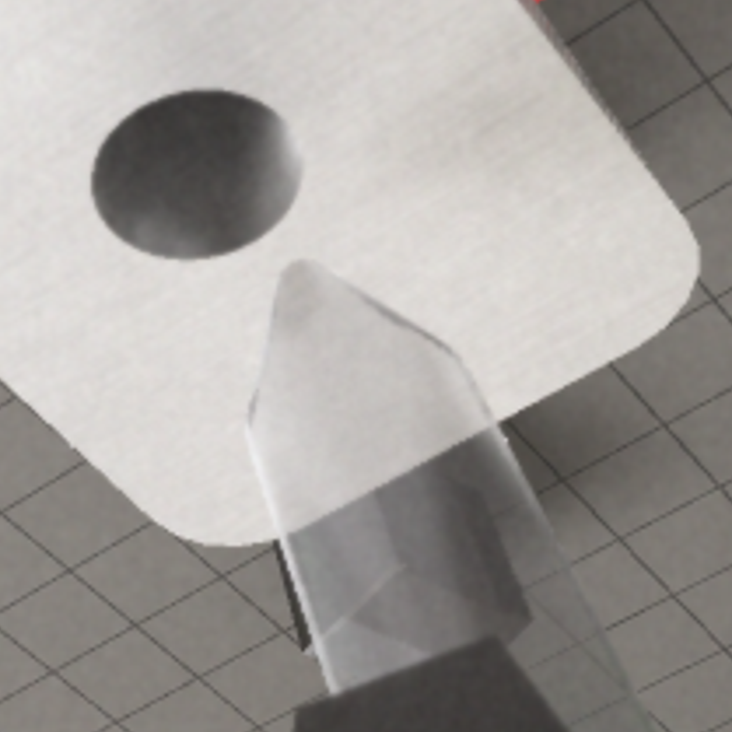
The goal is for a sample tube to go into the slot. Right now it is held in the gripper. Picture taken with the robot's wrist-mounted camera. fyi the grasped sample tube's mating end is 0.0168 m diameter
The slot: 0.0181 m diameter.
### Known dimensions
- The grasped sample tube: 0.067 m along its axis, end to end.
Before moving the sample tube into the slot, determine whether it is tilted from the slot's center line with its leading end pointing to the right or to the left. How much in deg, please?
Left, 3 degrees

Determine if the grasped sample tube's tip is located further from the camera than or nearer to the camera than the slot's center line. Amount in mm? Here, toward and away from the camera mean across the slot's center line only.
Further, 5.5 mm

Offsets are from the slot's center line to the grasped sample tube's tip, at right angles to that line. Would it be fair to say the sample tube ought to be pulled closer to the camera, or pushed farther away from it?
pulled
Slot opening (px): (196, 177)
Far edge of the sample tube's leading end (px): (308, 297)
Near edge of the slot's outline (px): (169, 94)
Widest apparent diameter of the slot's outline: 214 px
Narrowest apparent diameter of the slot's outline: 168 px
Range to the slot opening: 14.4 cm
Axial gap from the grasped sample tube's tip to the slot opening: 9.4 mm
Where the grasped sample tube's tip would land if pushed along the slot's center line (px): (278, 207)
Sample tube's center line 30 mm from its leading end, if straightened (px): (406, 581)
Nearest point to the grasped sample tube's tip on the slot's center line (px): (216, 248)
